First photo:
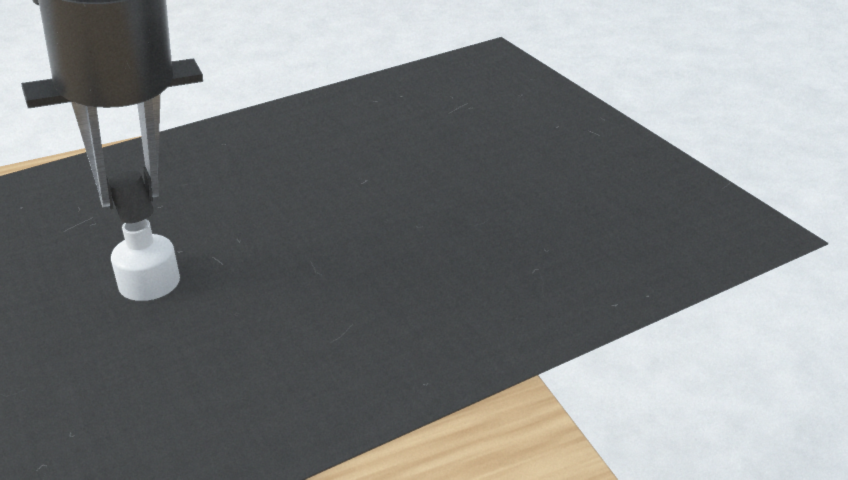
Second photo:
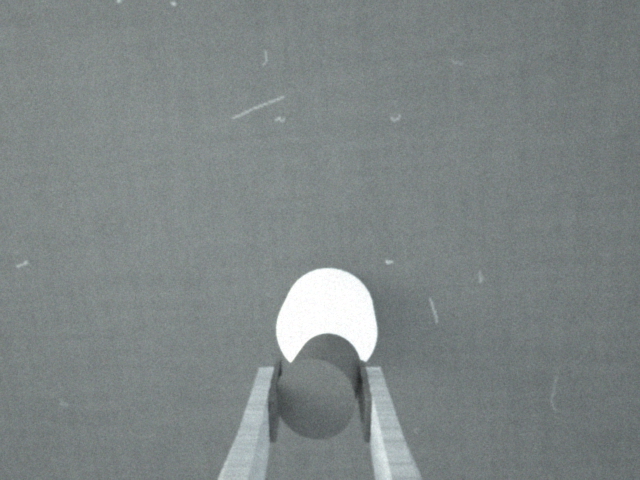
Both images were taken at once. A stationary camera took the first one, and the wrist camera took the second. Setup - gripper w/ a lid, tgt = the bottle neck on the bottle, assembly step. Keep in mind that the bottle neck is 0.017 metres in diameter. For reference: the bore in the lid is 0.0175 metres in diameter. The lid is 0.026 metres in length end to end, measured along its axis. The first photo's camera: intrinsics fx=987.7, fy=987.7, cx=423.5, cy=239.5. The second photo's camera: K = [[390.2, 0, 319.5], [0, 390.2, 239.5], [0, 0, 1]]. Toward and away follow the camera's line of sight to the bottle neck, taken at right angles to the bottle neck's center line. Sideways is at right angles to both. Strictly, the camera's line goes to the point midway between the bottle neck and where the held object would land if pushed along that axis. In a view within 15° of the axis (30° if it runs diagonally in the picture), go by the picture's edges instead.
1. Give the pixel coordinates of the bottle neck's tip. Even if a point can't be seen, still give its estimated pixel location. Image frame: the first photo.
(135, 225)

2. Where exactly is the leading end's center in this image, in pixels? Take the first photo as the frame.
(137, 214)

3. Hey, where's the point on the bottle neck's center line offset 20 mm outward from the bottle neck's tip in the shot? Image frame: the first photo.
(129, 198)

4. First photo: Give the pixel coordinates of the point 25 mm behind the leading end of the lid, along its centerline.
(124, 180)

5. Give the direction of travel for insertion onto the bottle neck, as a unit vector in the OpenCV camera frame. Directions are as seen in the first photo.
[0.02, 0.81, 0.59]

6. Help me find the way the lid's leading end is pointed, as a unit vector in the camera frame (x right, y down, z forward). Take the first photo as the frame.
[0.17, 0.84, 0.52]

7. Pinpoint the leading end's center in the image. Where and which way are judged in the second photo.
(329, 364)

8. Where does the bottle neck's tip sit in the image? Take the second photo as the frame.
(322, 357)

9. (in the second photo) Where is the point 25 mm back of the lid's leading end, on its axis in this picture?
(315, 398)

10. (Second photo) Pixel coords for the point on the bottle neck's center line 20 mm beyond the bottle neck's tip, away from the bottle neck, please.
(318, 389)

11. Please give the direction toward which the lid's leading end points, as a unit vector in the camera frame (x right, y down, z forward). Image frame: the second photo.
[0.17, -0.04, 0.98]

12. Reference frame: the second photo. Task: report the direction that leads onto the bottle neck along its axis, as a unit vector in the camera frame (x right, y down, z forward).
[0.07, -0.17, 0.98]

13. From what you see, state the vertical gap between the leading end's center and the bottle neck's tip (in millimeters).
6.7 mm

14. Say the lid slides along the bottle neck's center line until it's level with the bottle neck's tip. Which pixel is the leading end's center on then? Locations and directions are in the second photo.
(330, 355)

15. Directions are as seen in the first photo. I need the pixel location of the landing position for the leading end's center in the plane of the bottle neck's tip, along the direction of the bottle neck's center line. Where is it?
(139, 223)

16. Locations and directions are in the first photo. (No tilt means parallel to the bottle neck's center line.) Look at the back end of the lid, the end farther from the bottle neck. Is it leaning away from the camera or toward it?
Away

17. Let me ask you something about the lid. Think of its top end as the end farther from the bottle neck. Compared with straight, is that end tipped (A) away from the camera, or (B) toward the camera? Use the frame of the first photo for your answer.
A

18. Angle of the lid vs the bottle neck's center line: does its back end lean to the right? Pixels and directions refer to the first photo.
No

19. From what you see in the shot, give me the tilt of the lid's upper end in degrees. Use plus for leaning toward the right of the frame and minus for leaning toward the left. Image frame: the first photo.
-6°

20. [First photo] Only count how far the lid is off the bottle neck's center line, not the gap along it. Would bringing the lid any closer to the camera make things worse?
No

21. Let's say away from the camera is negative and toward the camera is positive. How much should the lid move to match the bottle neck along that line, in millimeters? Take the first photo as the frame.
+1.1 mm

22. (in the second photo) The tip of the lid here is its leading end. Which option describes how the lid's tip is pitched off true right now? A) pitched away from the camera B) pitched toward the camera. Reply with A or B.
A

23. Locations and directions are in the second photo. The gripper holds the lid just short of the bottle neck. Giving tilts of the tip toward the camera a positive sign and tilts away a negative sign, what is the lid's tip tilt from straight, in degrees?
-7°
